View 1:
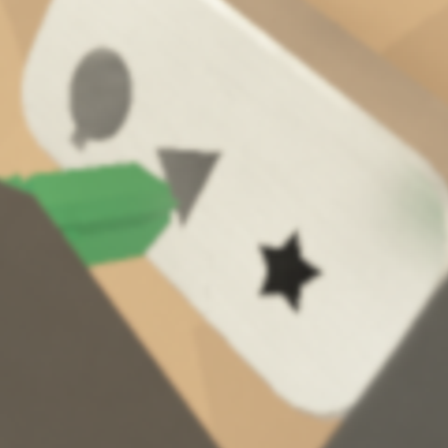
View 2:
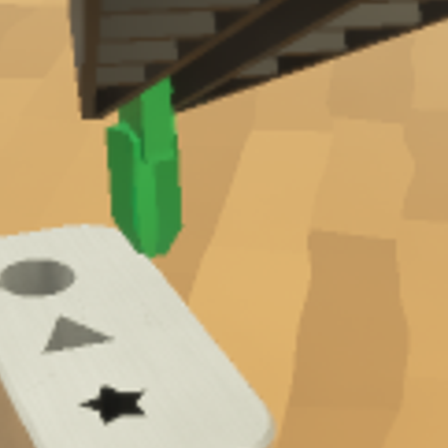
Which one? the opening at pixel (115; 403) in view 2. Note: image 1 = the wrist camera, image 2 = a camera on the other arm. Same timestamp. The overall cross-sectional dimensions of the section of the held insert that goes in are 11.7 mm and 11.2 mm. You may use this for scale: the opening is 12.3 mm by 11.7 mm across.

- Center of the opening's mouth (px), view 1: [286, 271]
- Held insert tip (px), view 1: [165, 203]
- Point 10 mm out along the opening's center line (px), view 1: [237, 273]
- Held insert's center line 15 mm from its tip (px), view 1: [76, 216]
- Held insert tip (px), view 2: [152, 252]
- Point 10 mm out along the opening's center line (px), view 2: [114, 352]
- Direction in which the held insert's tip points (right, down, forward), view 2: [0.08, 0.85, 0.51]
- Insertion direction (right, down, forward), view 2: [0.02, 0.90, 0.44]
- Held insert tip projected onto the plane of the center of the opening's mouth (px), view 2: [152, 380]
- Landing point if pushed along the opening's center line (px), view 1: [293, 203]
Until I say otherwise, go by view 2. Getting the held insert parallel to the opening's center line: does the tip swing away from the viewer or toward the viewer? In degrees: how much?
Toward, 5°
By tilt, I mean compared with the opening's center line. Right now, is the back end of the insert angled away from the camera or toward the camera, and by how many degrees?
Toward the camera, 5 degrees
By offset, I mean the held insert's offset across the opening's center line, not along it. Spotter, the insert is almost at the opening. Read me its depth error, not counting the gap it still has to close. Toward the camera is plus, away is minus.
-7.1 mm
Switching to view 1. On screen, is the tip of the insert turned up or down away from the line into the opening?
up
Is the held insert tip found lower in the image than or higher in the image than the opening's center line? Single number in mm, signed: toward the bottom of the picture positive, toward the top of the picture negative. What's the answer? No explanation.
-9.3
